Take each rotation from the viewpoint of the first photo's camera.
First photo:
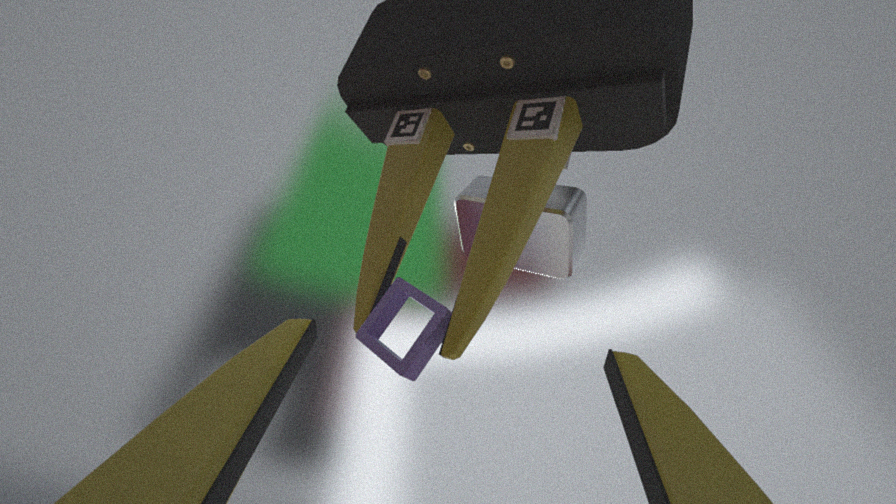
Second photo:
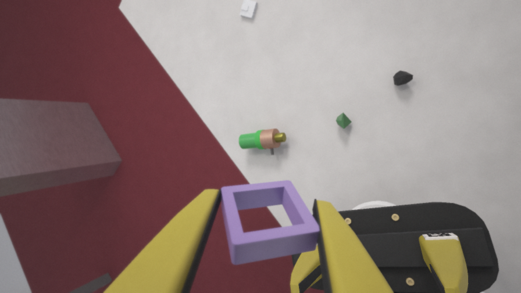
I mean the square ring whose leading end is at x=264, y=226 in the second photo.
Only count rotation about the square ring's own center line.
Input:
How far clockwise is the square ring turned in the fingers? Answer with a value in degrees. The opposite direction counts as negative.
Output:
19
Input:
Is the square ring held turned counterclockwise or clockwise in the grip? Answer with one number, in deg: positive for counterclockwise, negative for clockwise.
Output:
-19
